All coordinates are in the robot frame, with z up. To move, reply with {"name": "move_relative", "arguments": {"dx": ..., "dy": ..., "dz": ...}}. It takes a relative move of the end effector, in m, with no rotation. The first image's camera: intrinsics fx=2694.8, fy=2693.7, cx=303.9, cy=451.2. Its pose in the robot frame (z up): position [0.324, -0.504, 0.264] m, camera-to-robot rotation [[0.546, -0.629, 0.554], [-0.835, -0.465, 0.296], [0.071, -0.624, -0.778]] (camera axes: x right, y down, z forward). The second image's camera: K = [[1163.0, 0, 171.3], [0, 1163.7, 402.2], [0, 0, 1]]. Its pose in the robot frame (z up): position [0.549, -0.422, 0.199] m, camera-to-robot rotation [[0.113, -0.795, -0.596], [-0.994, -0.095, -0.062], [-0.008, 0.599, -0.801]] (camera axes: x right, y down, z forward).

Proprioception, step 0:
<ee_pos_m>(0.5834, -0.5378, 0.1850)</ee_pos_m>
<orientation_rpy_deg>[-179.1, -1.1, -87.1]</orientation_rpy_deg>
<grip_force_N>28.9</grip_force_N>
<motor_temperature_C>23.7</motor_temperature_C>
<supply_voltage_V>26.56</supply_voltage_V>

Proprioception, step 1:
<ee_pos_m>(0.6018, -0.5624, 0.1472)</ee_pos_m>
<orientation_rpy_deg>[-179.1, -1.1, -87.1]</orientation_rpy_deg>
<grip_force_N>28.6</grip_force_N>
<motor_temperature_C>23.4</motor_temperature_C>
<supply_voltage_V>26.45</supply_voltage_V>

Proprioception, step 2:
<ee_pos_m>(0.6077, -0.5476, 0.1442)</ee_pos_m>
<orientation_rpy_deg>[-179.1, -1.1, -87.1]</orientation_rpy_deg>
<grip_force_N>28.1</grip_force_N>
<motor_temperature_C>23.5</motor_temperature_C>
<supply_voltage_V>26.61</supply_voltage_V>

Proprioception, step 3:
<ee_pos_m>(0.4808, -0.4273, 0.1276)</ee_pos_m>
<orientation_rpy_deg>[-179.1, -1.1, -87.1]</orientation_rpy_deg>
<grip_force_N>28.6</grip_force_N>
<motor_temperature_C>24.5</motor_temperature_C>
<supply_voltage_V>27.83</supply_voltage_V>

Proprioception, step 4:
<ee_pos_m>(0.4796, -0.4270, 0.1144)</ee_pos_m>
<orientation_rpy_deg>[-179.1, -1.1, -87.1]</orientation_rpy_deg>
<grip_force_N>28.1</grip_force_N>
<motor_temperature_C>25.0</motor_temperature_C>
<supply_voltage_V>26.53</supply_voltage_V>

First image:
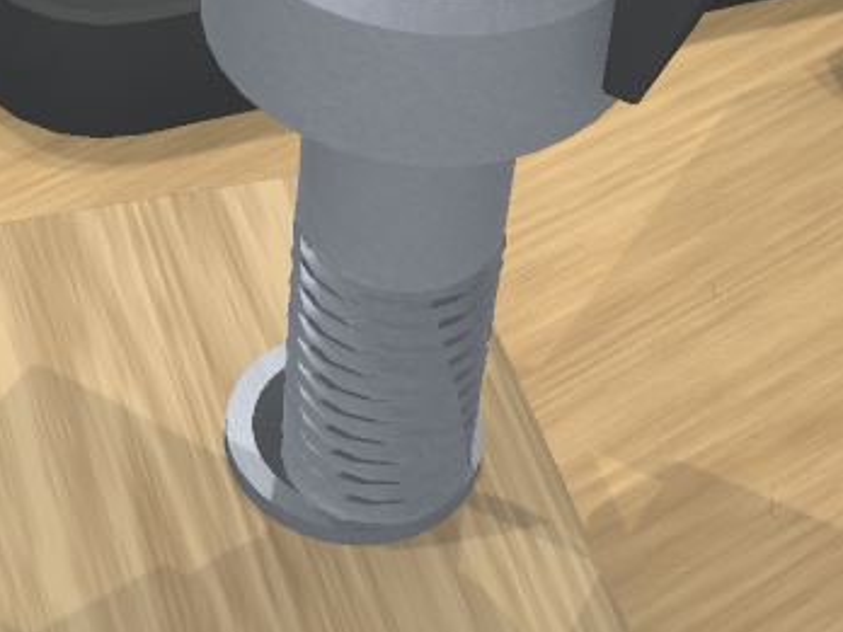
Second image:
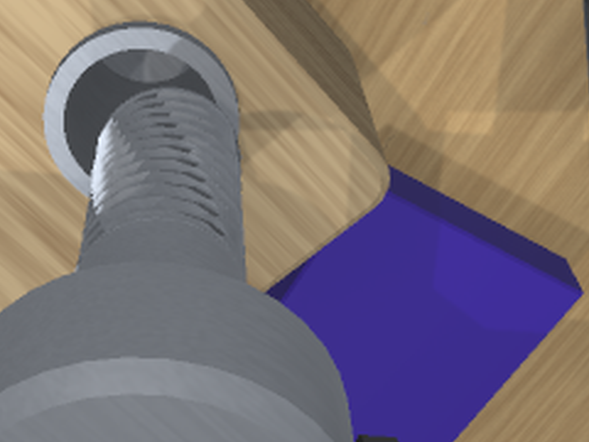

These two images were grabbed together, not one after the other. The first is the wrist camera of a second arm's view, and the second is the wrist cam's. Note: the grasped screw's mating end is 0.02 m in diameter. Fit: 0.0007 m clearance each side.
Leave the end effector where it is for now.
{"name": "move_relative", "arguments": {"dx": 0.0000, "dy": 0.0000, "dz": 0.0000}}
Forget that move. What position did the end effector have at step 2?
(0.6077, -0.5476, 0.1442)
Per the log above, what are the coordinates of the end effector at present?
(0.4796, -0.4270, 0.1144)
